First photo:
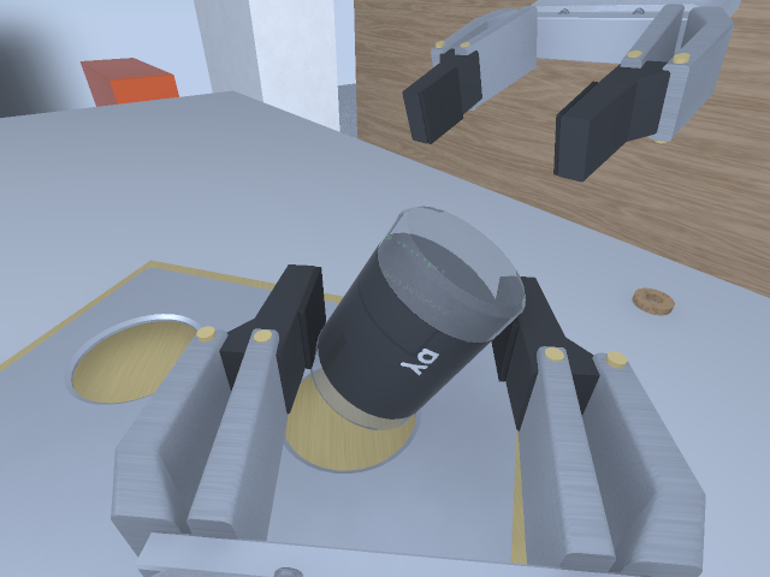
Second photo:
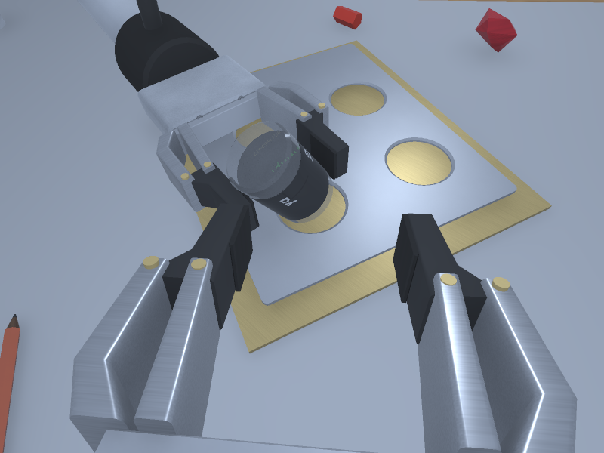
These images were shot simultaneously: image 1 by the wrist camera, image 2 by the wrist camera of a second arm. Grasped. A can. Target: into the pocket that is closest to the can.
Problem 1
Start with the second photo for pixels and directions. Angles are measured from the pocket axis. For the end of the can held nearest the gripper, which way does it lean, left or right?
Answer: left
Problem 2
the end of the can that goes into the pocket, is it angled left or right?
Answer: right
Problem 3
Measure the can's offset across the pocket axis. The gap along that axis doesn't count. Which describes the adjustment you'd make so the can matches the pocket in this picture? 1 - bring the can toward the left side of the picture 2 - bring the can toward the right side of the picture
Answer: 2
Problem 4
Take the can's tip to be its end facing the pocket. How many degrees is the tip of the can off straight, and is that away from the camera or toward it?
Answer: 17°, away from the camera
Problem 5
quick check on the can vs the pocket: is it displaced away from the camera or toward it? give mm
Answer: toward the camera, 4 mm
